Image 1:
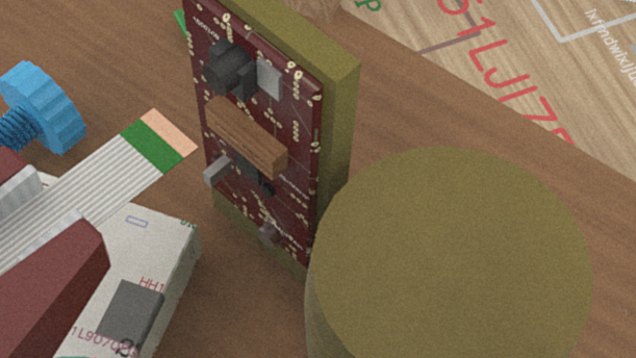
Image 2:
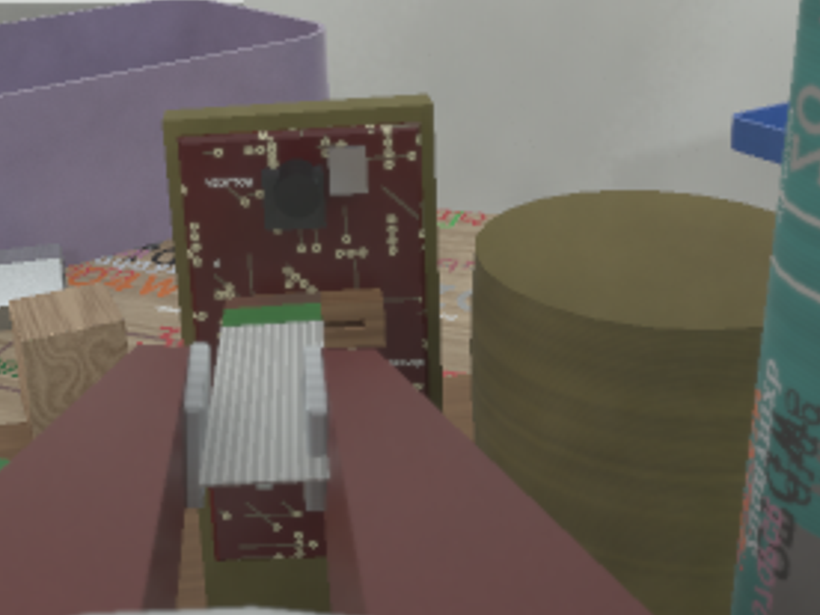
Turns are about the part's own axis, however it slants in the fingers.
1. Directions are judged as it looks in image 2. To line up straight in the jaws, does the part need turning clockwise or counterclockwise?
Clockwise
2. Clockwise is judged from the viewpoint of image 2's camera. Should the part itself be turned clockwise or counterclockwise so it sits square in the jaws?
Clockwise
